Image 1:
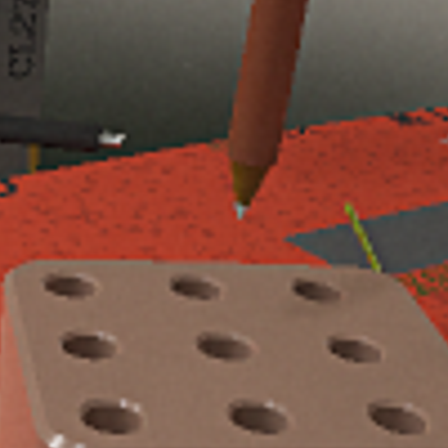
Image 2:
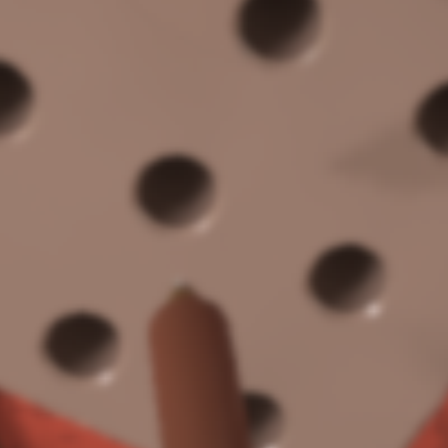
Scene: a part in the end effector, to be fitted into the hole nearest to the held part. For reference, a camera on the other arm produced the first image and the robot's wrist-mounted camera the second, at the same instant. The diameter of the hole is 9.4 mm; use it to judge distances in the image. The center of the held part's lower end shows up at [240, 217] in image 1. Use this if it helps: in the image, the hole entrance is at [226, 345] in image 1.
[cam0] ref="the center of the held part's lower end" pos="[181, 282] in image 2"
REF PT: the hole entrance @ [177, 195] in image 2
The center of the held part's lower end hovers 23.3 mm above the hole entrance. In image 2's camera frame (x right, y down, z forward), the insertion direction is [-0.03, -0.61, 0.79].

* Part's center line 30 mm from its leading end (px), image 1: [272, 43]
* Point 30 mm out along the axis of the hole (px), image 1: [249, 183]
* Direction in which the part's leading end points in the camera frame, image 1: [-0.13, 0.83, 0.54]
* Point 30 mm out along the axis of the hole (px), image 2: [179, 325]
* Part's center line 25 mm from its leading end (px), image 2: [200, 408]
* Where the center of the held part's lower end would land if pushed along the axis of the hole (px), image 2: [179, 184]
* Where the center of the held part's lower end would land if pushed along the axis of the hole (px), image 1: [222, 341]

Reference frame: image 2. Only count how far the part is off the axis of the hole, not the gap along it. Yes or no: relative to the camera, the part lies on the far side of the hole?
No

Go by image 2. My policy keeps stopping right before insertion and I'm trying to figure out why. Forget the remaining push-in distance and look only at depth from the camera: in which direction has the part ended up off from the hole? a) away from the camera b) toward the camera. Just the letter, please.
b

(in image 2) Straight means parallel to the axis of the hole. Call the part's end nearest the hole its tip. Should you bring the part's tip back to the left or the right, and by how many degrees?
The right, 4°

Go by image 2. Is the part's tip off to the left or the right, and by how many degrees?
The left, 4°

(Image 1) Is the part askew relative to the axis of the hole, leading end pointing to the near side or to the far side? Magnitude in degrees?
Near side, 3 deg

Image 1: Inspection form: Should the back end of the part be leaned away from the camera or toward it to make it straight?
The back end should be leaned 3° toward the camera.

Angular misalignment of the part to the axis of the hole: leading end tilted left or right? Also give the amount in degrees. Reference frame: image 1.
Left, 3 deg

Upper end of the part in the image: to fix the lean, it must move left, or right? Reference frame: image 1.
left
